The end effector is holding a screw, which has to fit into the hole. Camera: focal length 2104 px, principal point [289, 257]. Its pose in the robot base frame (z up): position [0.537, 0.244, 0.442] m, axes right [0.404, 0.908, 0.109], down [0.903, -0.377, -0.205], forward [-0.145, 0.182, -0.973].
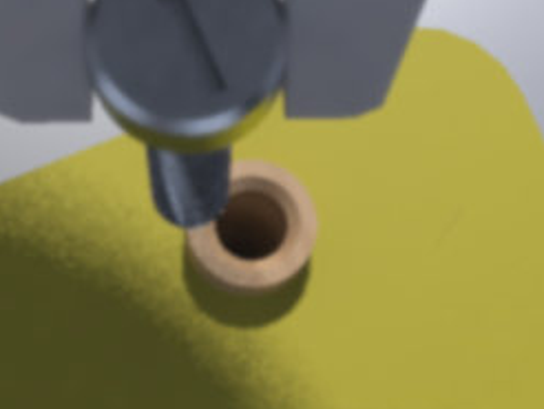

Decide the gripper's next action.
Tilt the screw's rear end 4° right, pivoting on its tip. Move the screw 6.8 mm right and 3.3 mm toward the top of the picture. Then guide it straight in.

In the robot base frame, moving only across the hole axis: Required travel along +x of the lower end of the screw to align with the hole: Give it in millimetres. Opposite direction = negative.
-0.2

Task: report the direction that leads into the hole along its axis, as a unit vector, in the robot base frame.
[0.00, 0.00, -1.00]

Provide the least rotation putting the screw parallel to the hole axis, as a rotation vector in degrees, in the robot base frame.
[-4, 1, 0]

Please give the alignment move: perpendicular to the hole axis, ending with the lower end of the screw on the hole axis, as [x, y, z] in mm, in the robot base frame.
[-0.2, 7.6, 0.0]
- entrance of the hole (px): [252, 222]
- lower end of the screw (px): [189, 191]
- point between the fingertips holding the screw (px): [188, 104]
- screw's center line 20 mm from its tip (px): [188, 122]
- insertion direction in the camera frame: [-0.11, 0.21, 0.97]
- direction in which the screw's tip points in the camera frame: [-0.04, 0.19, 0.98]

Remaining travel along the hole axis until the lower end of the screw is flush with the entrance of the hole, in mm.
Hard to tell from nearly end-on: about 13 to 32 mm. A look from the side would help.
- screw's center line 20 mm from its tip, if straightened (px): [209, 119]
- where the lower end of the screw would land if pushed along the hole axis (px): [172, 258]
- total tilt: 4°
